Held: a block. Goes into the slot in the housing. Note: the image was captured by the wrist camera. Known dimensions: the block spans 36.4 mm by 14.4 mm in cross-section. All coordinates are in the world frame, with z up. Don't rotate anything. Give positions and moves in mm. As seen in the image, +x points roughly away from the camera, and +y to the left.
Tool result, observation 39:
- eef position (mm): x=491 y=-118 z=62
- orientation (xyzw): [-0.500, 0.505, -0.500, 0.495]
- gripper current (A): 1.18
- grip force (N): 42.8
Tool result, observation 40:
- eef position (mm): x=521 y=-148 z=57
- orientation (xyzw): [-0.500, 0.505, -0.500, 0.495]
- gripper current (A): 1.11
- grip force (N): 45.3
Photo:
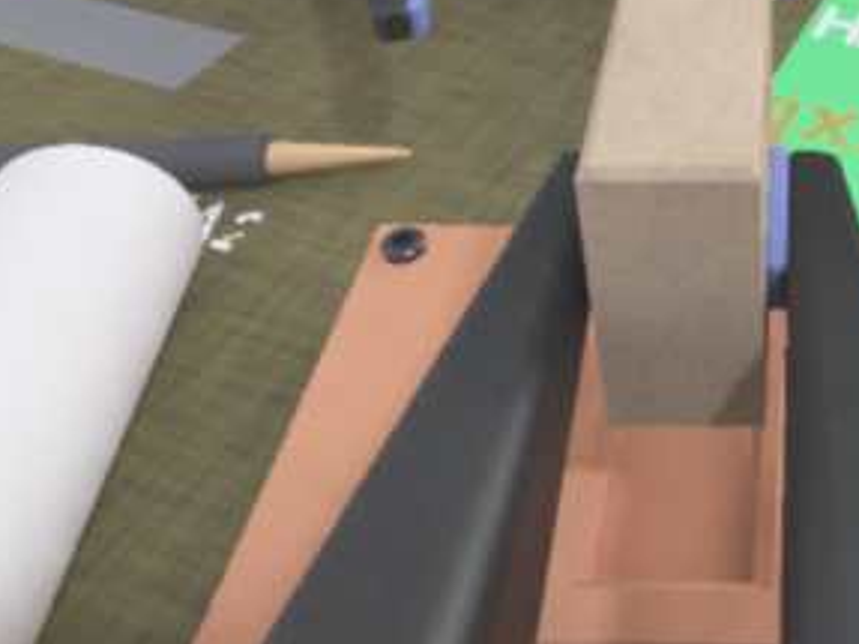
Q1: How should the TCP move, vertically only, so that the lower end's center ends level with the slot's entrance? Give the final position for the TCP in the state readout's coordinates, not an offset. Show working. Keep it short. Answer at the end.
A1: Now at x=521 y=-148 z=57
Move by x=0 y=0 z=-17
x: 521 + 0 = 521
y: -148 + 0 = -148
z: 57 - 17 = 40
Answer: x=521 y=-148 z=40
